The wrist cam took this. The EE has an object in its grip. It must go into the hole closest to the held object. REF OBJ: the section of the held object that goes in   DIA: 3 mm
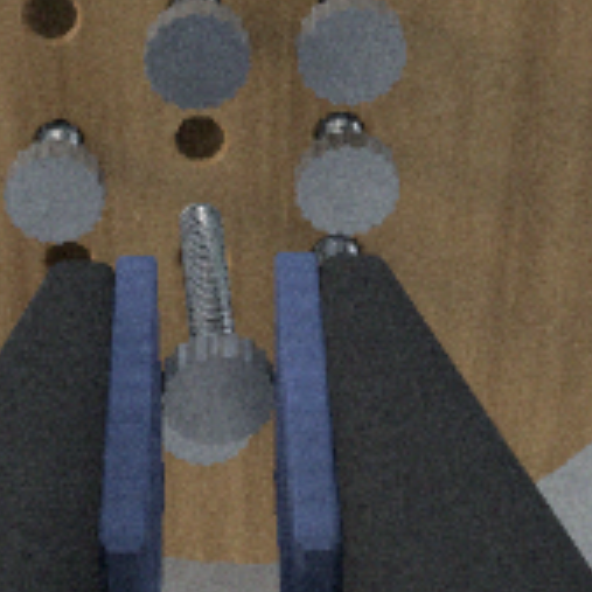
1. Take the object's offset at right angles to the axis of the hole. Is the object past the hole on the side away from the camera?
Yes
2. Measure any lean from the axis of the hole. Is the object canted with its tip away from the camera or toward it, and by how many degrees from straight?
Tip toward the camera, 2°
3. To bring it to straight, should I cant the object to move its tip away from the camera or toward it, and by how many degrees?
Tip away from the camera, 2°
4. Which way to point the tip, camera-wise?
Away from the camera.
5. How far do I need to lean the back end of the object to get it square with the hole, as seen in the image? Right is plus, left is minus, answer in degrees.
-3°
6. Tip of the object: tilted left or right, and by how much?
Left by 3°
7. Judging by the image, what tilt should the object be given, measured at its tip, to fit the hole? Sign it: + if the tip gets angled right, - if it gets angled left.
3°
